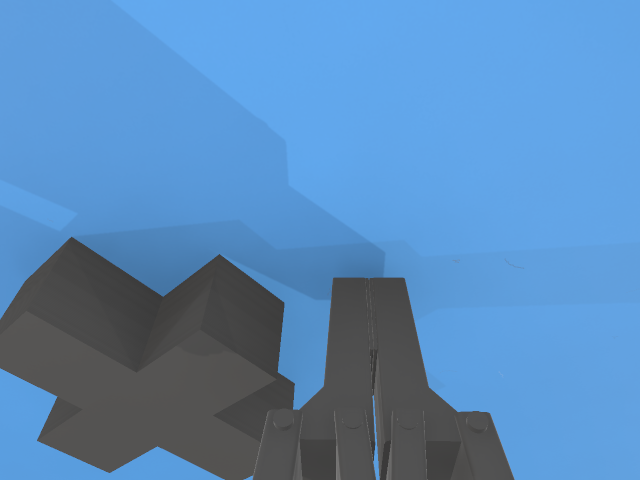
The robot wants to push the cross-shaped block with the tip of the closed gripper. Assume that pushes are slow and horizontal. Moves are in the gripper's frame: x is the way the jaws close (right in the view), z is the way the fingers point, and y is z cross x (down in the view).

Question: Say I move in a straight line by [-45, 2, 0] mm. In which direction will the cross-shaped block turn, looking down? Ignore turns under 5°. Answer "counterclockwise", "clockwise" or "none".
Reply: counterclockwise

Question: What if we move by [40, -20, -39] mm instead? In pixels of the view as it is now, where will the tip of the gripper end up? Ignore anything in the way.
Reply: [560, 368]

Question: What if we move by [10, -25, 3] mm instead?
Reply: [408, 230]

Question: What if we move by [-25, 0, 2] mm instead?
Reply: [286, 295]
